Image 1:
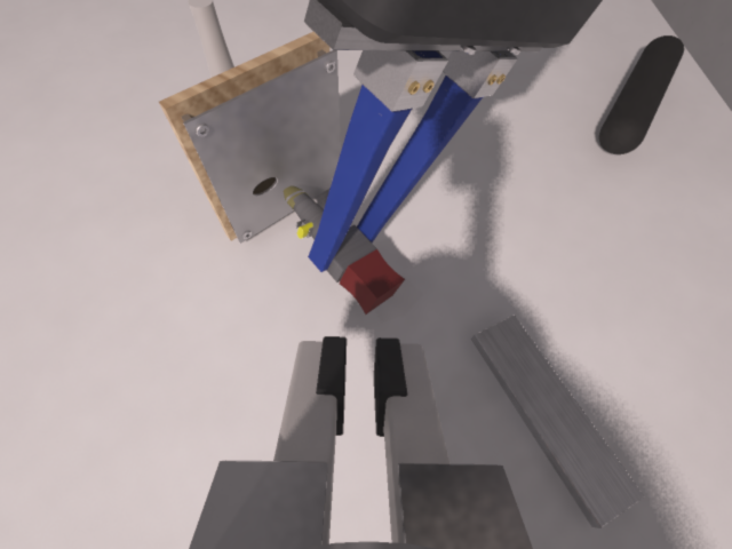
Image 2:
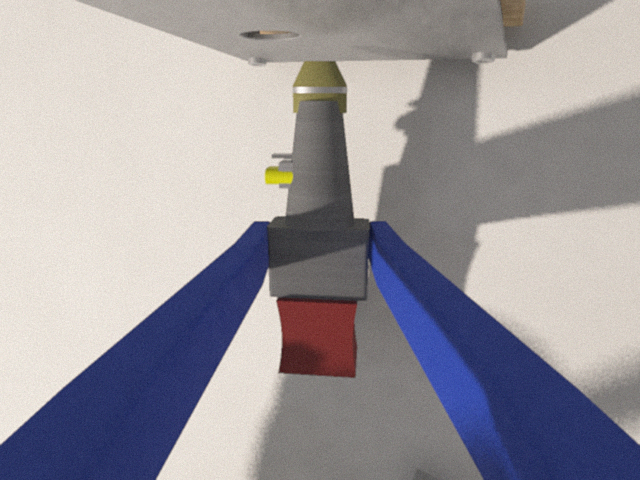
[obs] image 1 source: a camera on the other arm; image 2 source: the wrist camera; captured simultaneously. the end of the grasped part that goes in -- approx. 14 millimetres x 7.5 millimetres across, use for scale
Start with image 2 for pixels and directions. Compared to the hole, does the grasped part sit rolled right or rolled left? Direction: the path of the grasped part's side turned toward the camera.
right

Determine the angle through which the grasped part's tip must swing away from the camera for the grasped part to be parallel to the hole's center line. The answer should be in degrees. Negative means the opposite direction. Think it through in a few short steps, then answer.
If it were straight, the grasped part would be seen about 80° from end-on
It's seen about 86° from end-on
Its tail end leans 86 - 80 = 6° farther from the camera, so its tip points closer to the camera
=> 6

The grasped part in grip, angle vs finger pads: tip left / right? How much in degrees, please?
0°

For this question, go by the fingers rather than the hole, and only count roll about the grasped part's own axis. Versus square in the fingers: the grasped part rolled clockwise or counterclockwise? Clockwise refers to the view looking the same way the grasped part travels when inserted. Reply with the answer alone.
counterclockwise

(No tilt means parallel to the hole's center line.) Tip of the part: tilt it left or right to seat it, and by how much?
Right by 4°

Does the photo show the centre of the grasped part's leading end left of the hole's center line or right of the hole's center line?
right

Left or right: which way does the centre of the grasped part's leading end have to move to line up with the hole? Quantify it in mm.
12.7 mm left
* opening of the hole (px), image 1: (265, 186)
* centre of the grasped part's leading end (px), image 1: (288, 188)
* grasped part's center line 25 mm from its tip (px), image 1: (315, 218)
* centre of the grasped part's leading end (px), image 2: (319, 61)
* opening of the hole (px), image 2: (269, 35)
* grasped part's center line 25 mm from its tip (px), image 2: (319, 161)
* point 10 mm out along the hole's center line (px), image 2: (268, 78)
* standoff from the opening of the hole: 5.2 mm
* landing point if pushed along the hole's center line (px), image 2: (320, 39)
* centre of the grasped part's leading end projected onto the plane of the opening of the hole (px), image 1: (283, 183)
